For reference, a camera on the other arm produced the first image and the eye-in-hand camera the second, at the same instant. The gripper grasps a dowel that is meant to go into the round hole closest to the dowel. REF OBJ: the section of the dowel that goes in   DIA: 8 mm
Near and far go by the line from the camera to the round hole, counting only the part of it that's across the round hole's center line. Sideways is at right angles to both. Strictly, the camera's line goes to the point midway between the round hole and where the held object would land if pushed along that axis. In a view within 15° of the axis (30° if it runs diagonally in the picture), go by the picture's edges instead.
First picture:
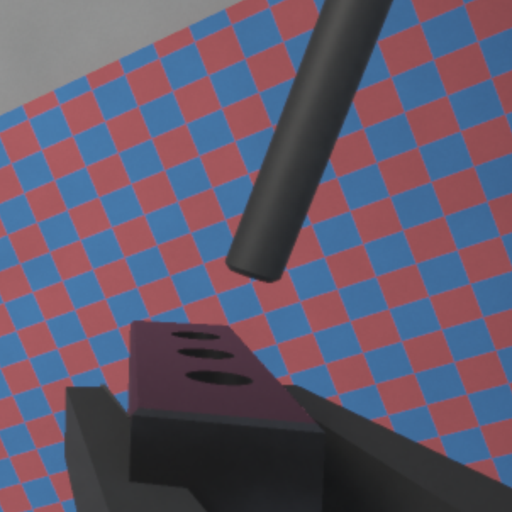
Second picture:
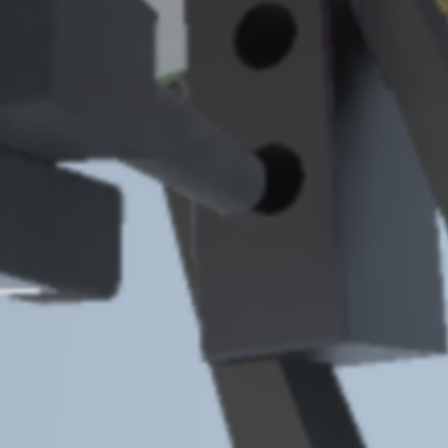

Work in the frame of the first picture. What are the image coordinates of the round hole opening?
(218, 377)
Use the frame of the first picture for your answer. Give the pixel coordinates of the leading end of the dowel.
(249, 275)
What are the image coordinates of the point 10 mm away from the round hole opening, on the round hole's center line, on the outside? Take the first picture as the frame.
(221, 314)
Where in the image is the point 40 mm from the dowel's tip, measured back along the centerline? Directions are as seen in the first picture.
(357, 3)
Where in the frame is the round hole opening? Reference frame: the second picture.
(271, 179)
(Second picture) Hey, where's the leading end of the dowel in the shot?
(234, 182)
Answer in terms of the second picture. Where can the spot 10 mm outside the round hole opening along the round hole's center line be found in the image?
(235, 166)
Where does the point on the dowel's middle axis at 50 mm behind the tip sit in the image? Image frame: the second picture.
(108, 103)
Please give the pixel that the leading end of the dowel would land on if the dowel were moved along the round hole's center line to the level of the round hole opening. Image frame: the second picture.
(295, 202)
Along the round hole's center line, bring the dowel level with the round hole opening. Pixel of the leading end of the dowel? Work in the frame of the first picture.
(245, 385)
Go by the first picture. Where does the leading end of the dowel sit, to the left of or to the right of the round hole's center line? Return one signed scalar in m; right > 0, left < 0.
0.0037
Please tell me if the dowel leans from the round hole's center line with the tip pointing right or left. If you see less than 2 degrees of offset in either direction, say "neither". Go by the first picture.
Left
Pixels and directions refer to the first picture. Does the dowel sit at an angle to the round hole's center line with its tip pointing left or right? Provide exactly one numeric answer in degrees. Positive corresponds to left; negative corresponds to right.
17.0
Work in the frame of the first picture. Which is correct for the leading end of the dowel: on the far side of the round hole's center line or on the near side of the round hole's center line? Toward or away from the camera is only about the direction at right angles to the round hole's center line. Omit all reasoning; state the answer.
Near side
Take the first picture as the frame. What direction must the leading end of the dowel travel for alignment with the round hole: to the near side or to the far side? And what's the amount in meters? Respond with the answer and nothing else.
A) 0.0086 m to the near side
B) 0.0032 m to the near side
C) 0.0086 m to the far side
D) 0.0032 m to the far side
D
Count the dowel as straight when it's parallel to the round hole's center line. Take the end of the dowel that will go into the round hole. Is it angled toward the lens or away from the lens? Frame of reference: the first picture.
Away from the lens
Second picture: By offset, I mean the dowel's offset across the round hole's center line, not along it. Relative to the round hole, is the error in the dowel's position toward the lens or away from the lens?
Toward the lens
